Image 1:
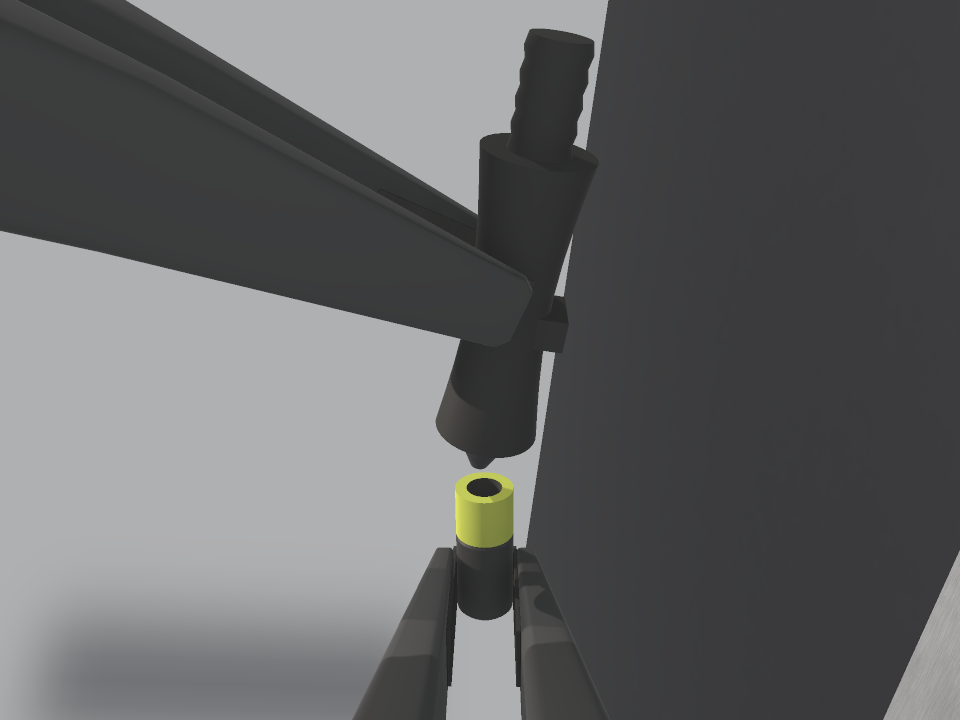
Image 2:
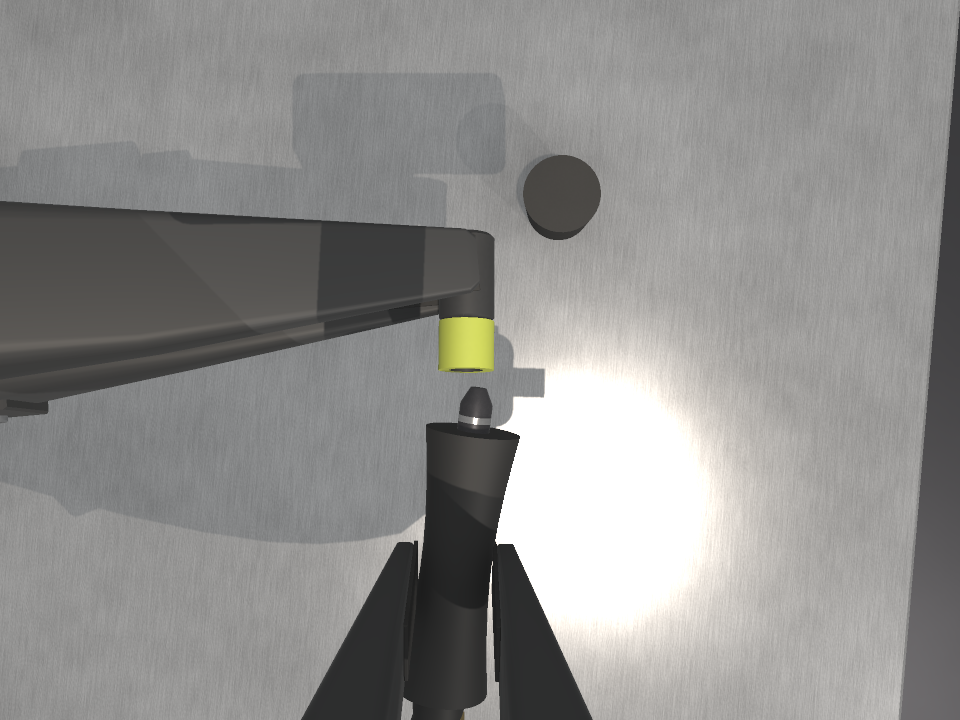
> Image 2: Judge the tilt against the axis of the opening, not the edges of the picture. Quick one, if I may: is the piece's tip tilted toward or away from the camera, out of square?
Toward
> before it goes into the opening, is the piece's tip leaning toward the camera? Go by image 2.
yes
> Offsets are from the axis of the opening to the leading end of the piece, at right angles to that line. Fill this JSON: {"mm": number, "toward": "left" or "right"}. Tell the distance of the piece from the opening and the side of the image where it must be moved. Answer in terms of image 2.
{"mm": 2, "toward": "left"}
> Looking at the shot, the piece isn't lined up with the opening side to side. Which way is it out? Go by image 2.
Right
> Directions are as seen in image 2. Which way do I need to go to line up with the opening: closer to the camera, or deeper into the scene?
Deeper into the scene.
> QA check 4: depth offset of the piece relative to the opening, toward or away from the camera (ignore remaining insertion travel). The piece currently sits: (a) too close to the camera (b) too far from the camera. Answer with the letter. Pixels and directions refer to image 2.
a
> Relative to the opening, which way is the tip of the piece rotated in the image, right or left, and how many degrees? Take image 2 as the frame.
Right, 7 degrees
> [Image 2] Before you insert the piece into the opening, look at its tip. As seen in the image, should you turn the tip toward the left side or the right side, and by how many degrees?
The left side, 7 degrees
